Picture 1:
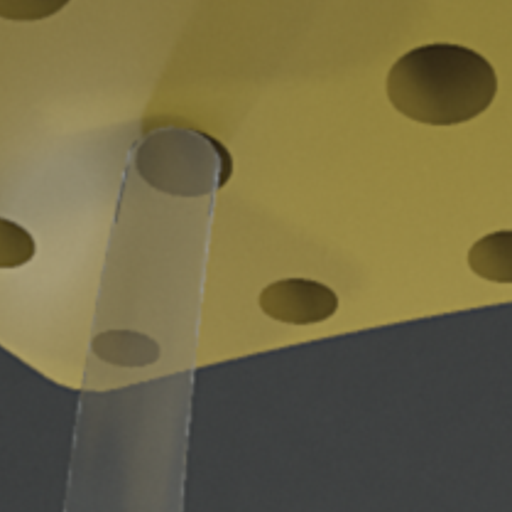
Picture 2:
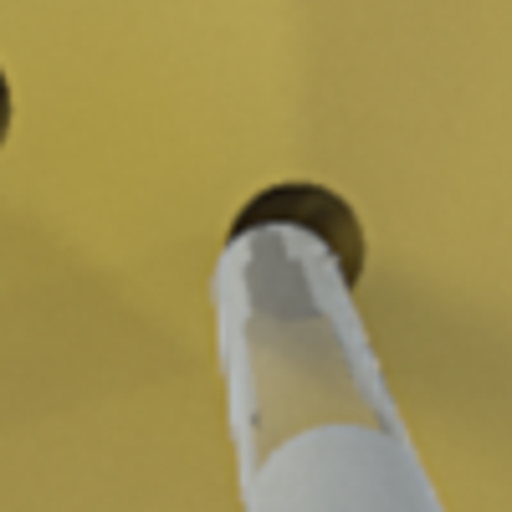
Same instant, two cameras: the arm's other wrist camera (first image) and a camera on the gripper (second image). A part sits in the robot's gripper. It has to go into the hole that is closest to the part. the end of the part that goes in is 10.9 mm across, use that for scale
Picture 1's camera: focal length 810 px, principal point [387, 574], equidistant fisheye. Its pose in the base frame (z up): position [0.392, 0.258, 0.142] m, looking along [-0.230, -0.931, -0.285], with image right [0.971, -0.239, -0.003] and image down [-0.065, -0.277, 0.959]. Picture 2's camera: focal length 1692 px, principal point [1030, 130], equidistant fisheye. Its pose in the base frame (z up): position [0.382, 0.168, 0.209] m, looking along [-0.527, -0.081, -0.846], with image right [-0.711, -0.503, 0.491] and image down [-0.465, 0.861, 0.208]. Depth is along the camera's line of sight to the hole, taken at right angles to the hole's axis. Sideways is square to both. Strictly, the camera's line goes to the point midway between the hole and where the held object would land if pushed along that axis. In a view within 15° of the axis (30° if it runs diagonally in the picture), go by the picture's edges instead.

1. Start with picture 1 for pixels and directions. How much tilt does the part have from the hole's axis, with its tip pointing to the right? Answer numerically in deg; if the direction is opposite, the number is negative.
-1

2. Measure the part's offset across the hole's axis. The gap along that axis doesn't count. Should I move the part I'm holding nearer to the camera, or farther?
I should move it farther.

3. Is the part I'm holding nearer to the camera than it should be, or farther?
It's nearer than it should be.

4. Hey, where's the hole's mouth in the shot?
[183, 164]

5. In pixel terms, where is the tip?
[174, 157]

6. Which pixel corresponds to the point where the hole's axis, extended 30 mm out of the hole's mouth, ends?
[146, 373]

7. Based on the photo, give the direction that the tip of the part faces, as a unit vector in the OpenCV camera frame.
[-0.02, -0.96, 0.28]

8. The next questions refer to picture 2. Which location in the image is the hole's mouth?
[295, 251]

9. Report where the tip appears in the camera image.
[276, 286]

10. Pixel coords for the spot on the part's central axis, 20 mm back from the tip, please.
[297, 364]

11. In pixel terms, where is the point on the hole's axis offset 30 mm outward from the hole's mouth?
[338, 374]

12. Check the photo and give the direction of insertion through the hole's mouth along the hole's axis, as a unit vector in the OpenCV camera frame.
[-0.49, -0.21, 0.85]

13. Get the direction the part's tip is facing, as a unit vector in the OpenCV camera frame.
[-0.48, -0.19, 0.85]

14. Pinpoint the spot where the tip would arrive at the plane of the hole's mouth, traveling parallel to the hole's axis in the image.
[274, 280]

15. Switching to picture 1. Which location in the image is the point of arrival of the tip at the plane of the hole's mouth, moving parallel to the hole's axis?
[176, 146]
